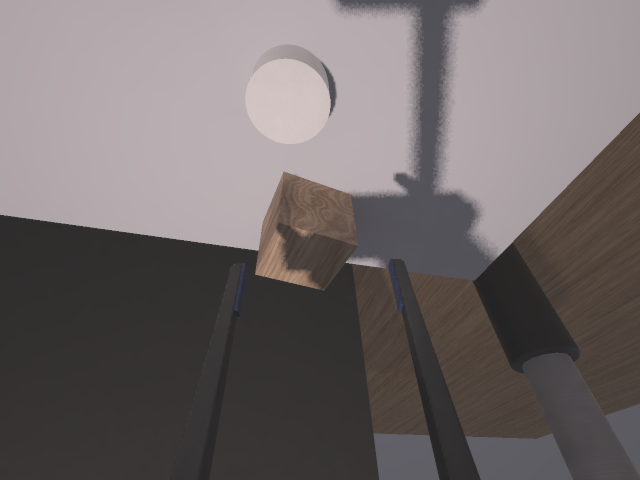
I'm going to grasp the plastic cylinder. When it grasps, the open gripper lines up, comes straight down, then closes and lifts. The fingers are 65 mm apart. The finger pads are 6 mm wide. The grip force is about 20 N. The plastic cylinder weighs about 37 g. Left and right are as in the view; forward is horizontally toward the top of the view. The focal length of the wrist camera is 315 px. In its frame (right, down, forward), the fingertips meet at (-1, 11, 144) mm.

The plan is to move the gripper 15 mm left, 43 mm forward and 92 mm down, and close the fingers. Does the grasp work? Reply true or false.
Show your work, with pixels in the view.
Open fingertips: (229, 91) and (345, 88)
Their height above the table: 14 mm
Way in: clear.
The fingers overlap it by 11 mm from their tips.
Width at the pads: 45 mm
Once gripped, the pads press on it about 5° from head-on.
Weight: about 37 g
Center of mass: (289, 96), 4 mm horizontally from the middle of where it's gripped
The pads can hold that.
Answer: true
